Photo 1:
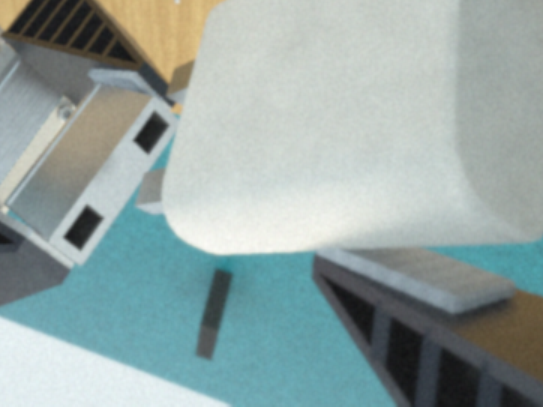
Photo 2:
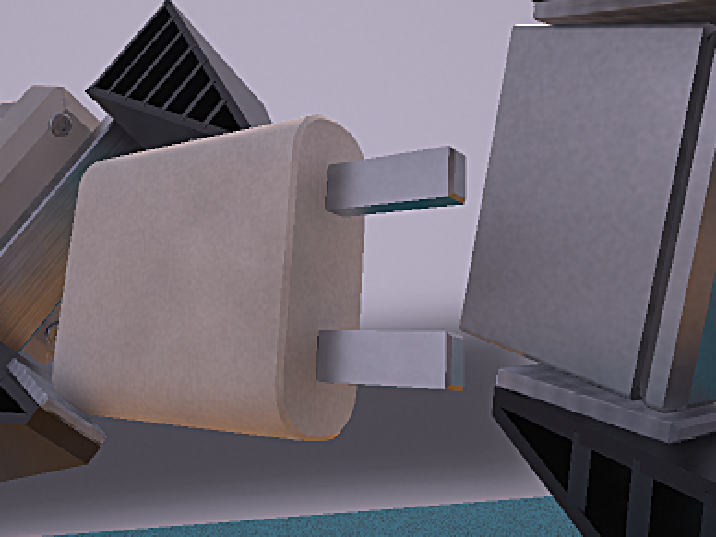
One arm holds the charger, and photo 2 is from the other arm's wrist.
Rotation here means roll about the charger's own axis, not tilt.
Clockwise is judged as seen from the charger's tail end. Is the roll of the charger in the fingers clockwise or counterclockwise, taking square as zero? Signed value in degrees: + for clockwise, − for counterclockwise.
+24

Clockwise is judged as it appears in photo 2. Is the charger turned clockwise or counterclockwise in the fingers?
counterclockwise

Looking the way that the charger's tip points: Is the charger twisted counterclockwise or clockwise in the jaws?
clockwise

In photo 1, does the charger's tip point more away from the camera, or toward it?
away

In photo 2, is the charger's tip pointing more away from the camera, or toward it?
toward
